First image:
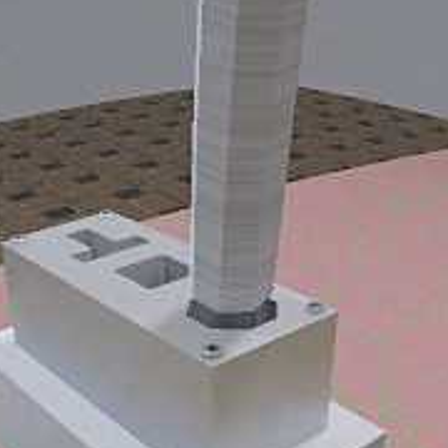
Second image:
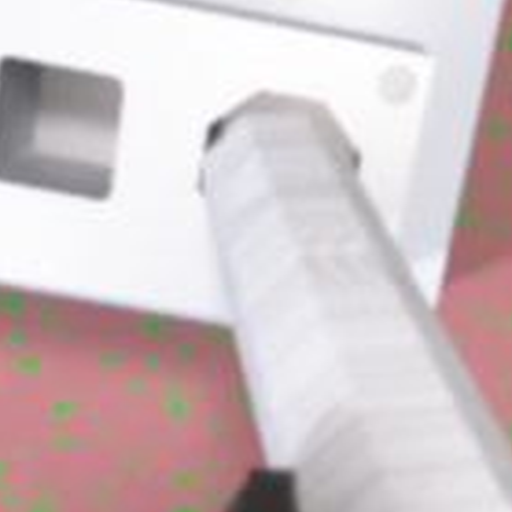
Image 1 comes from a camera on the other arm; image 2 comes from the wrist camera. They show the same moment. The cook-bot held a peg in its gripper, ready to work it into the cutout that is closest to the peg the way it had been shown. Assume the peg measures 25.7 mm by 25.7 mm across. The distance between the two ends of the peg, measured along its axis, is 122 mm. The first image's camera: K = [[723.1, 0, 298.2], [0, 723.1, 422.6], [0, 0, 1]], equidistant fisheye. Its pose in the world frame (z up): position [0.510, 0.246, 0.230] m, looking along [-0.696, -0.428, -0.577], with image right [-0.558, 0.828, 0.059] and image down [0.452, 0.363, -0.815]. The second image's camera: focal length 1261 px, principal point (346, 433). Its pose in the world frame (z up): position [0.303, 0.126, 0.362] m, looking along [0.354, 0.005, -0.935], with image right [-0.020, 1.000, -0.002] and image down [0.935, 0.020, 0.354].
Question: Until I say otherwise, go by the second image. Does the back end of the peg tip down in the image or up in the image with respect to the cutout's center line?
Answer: down

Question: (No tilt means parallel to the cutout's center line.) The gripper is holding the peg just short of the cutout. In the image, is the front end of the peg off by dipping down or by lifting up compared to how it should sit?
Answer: up

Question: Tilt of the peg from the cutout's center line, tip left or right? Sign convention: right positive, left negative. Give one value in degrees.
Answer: -11.0

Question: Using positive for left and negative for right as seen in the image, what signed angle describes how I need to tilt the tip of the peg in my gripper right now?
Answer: -11.0°
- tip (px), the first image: (231, 285)
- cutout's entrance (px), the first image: (232, 308)
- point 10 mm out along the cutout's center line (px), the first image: (233, 281)
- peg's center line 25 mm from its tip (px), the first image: (235, 222)
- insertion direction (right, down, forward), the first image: [-0.06, 0.81, 0.58]
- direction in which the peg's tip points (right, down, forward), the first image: [-0.11, 0.62, 0.77]
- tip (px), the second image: (274, 182)
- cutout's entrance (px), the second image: (278, 172)
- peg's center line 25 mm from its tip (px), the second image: (295, 236)
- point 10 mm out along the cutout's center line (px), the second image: (276, 181)
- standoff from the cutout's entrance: 8.5 mm
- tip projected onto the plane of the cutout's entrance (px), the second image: (276, 174)
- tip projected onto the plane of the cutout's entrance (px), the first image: (230, 308)

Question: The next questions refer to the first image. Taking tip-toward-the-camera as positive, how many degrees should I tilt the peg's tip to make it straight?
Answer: 15.8 degrees

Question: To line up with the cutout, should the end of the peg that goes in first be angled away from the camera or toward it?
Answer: toward

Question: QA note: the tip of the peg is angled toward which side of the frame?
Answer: Left

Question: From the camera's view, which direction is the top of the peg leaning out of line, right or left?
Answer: Right
